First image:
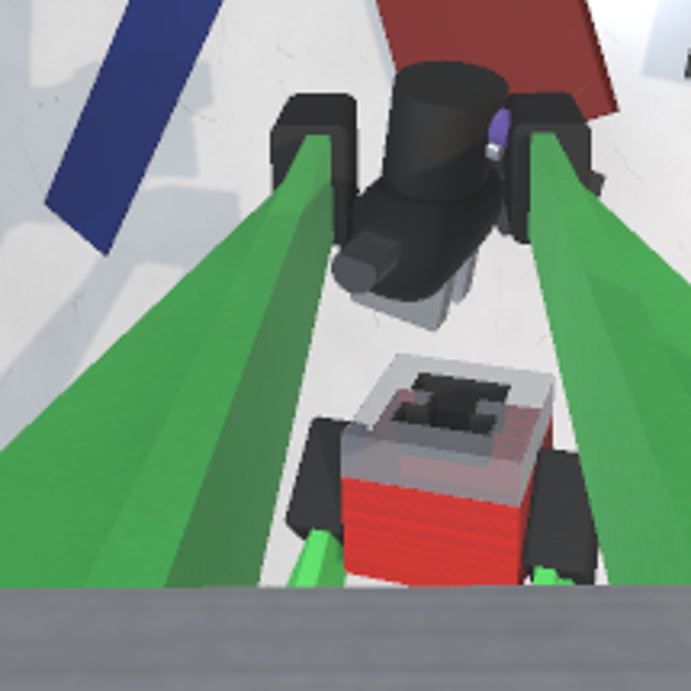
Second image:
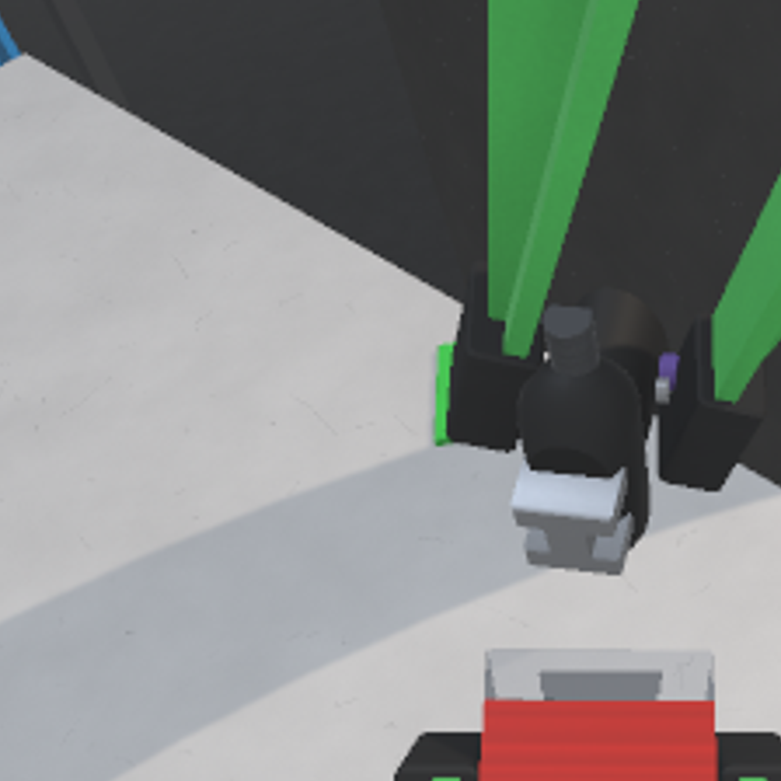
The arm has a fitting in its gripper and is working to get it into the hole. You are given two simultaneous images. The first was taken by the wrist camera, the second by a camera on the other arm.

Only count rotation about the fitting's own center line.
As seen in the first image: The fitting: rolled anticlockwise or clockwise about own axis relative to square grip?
clockwise

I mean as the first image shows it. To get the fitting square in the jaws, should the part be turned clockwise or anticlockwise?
anticlockwise

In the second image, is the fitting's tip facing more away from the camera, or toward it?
toward
